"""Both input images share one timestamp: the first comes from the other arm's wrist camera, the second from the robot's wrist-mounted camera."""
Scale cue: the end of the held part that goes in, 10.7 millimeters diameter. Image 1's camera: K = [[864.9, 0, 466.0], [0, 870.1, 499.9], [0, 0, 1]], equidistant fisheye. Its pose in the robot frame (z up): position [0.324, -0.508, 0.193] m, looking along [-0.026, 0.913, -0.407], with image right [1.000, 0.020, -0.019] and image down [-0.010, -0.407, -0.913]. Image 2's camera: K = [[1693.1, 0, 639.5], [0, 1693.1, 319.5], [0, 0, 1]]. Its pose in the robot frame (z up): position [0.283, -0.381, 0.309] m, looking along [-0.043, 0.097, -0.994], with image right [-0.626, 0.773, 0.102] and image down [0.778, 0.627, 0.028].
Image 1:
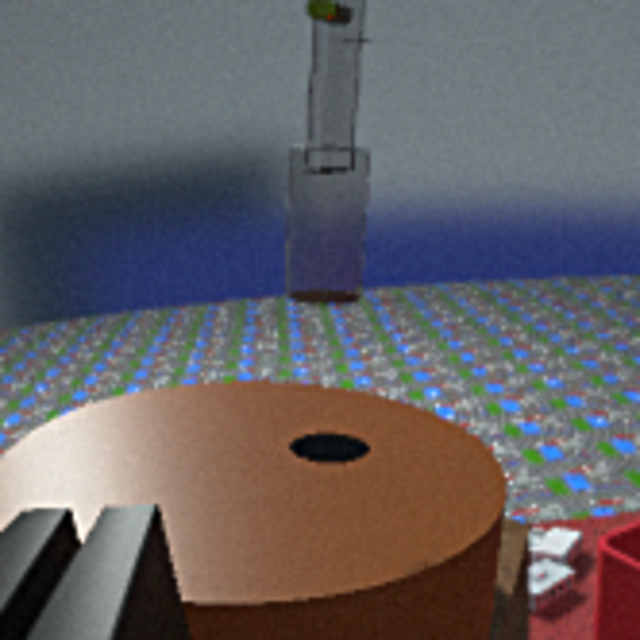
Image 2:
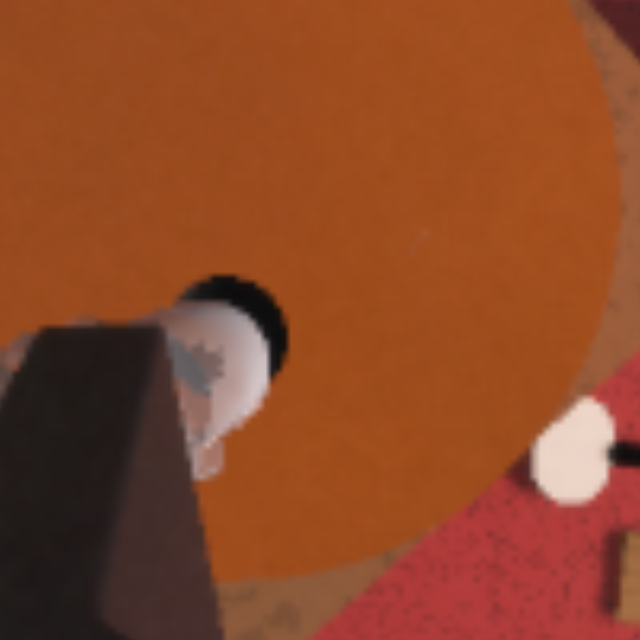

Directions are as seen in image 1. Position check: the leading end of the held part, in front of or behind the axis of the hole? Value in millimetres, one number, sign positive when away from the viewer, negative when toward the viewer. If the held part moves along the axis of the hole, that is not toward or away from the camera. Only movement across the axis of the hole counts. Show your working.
Image 1: leading end at x=323, y=297, hole at x=329, y=447
Image 2: leading end at x=204, y=365, hole at x=225, y=338
Let g be the gap along the axis, d the offset away from image 1's camera, and s the offset to the right in image 1
s ≈ -1.7 mm
In image 1 it looks 20.6 mm out along the axis: 0.93 g + 0.38 d = 20.6
In image 2 it looks 1.2 mm across the axis (down is positive): 0.84 d + 0.55 s = 1.2
Solving: g = 21.1 mm, d = 2.5 mm
Final answer: 2.5
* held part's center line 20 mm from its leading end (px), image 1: x=330, y=151
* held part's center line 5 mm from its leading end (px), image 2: x=189, y=373
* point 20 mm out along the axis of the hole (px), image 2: x=169, y=366
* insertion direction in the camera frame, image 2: [-0.02, -0.10, 0.99]
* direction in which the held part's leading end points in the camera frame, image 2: [-0.02, -0.10, 1.00]
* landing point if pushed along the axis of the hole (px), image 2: x=259, y=335
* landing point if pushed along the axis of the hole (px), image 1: x=317, y=440
